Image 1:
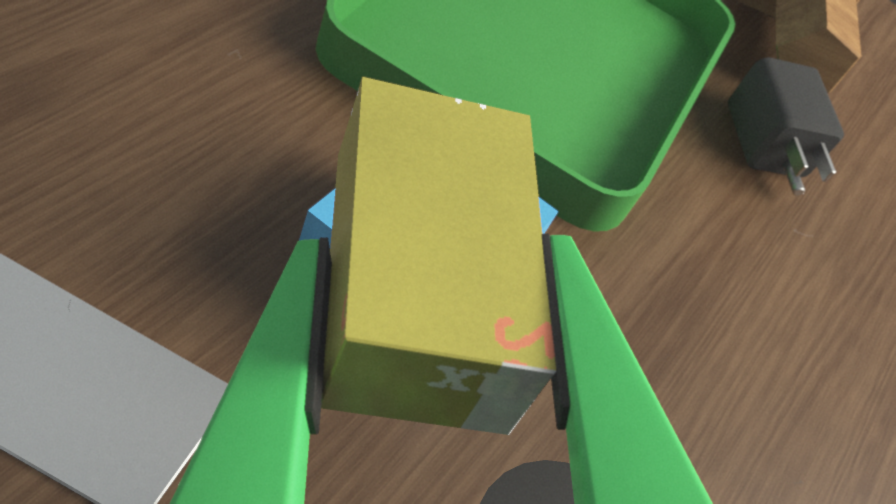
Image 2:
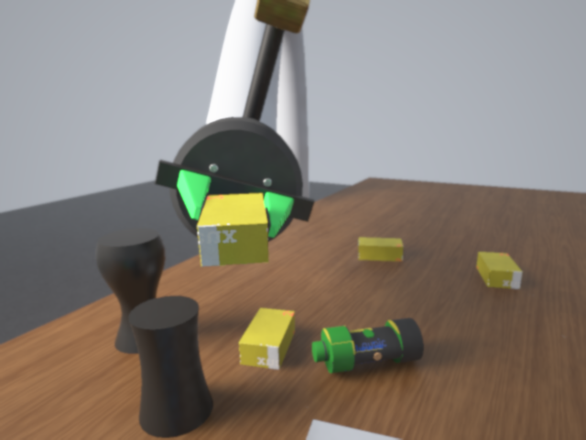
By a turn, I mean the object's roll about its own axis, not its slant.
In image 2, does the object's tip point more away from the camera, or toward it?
toward
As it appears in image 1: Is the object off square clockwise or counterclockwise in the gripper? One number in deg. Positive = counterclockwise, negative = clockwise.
-18
